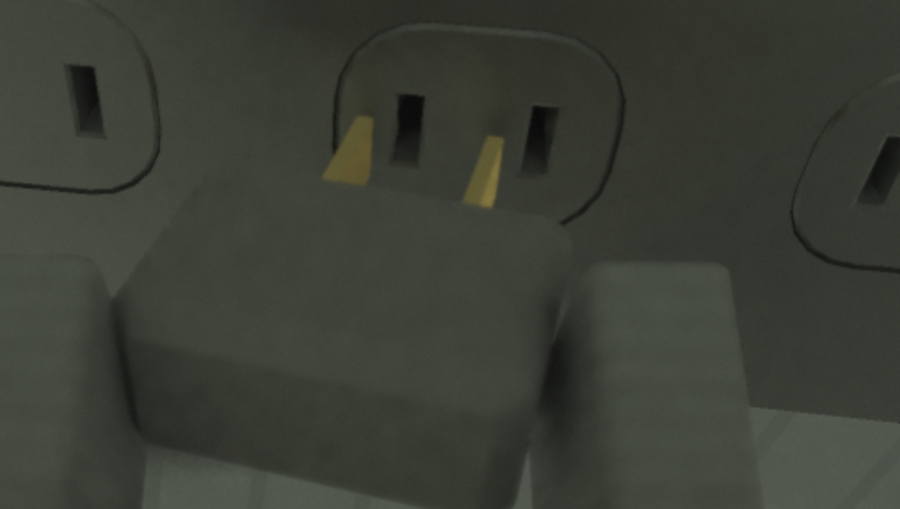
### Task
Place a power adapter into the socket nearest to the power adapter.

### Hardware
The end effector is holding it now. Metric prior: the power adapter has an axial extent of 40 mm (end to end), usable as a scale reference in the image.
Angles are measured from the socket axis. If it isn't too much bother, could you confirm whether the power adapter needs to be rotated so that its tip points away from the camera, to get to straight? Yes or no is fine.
No

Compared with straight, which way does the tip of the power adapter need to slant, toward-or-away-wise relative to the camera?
Toward the camera

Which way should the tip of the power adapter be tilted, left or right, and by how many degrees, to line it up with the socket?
Left, 9 degrees

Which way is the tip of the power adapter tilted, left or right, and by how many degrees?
Right, 9 degrees

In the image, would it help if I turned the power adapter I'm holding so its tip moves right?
No

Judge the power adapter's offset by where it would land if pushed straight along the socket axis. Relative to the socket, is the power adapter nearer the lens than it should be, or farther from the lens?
Farther

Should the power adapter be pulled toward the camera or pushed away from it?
pulled

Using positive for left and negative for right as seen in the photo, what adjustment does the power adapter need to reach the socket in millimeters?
-4.3 mm

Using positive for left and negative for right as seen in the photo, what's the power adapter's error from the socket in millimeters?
+4.3 mm

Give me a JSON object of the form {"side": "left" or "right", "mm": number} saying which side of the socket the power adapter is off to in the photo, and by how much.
{"side": "left", "mm": 4.3}
